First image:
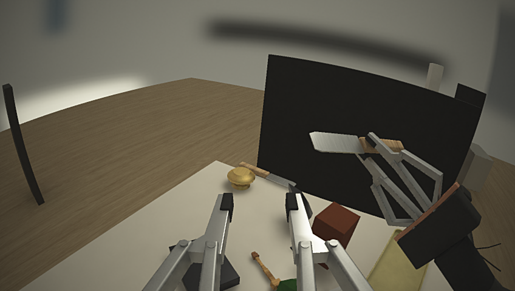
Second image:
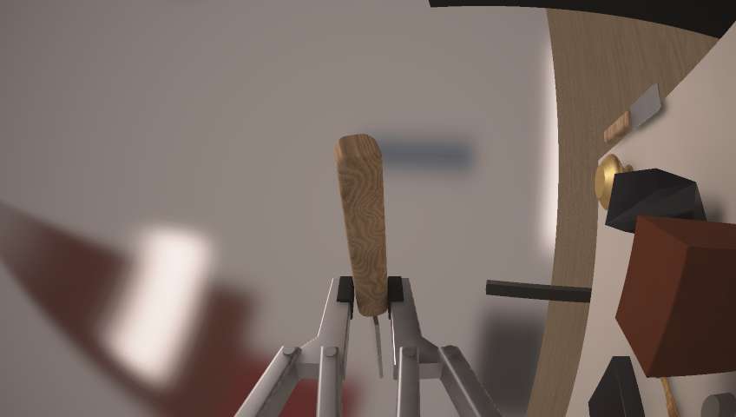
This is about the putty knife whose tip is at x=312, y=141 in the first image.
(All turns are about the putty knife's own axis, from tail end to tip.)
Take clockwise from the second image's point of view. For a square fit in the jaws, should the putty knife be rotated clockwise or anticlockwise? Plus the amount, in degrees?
Clockwise, 11°

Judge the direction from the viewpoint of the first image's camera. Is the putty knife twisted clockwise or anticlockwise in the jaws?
Clockwise

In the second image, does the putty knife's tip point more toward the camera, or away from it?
Away
